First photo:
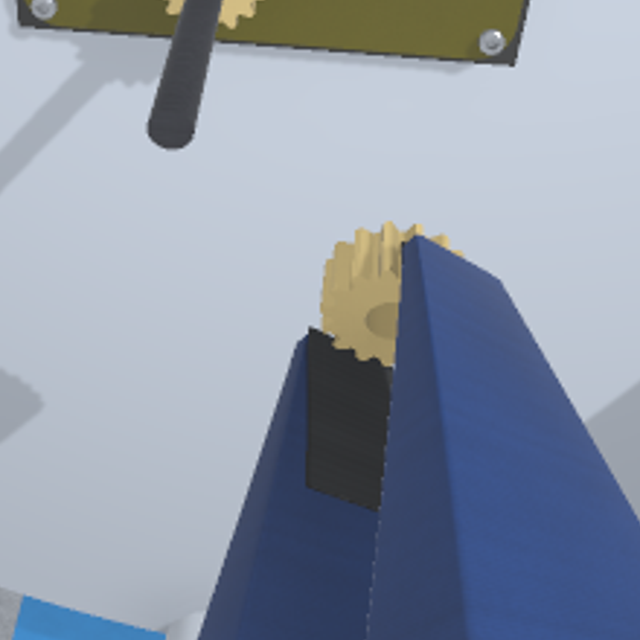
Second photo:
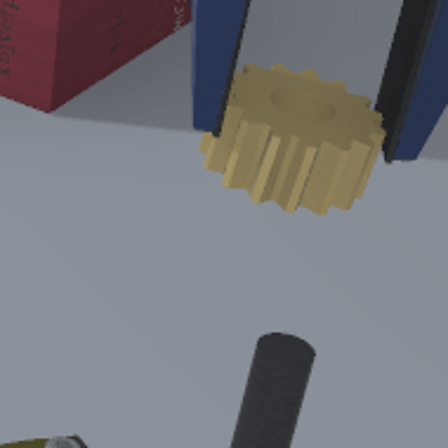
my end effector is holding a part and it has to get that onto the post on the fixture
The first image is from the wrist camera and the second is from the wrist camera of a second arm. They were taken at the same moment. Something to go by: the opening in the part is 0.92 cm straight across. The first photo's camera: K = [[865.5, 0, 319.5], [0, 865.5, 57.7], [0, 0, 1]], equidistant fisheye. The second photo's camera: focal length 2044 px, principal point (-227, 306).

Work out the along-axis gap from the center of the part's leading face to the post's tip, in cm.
0.28 cm

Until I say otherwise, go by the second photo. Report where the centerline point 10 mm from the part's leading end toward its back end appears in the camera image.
(302, 107)

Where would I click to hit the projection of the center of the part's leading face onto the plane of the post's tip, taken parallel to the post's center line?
(276, 186)

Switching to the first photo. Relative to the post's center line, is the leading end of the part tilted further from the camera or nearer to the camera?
Nearer

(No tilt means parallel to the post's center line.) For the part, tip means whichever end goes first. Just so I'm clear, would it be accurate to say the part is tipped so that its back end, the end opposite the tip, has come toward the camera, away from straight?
No

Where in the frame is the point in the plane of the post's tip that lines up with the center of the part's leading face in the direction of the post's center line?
(394, 261)

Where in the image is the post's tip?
(170, 130)

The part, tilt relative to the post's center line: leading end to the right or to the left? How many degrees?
Right, 5°

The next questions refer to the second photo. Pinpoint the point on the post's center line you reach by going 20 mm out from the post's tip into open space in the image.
(323, 207)

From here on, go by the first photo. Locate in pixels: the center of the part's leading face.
(396, 273)

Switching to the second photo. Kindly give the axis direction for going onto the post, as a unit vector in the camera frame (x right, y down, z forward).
[-0.09, 0.85, 0.53]

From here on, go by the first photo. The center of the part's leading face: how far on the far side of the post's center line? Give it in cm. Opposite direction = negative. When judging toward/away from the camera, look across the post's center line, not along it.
2.47

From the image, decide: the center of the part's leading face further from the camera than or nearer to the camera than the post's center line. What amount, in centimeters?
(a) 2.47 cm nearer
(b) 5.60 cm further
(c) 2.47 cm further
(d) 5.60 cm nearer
c

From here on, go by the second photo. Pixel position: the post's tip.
(286, 348)

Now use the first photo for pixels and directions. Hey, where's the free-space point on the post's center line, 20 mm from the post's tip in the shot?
(149, 217)

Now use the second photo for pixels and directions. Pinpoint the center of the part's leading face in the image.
(280, 168)

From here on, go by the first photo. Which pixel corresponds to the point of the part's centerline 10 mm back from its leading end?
(394, 319)
